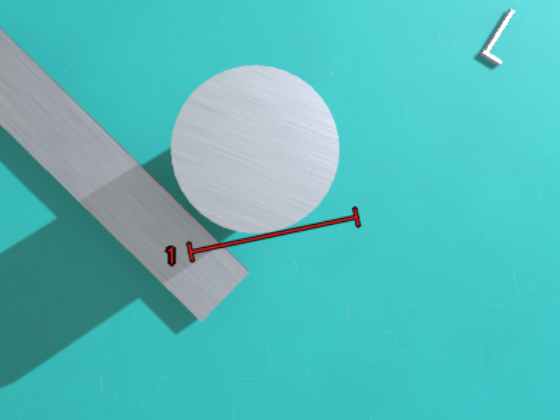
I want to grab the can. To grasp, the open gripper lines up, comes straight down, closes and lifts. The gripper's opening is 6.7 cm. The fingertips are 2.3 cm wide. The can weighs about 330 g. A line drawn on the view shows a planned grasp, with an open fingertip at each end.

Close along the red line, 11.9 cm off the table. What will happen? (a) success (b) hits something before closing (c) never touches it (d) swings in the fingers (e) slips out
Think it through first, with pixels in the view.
Open fingertips: [190, 252] and [356, 217]
Way in: clear.
The fingers overlap it by 0.3 cm from their tips.
They meet a corner or a slope.
That's too steep for friction to hold.
Answer: e
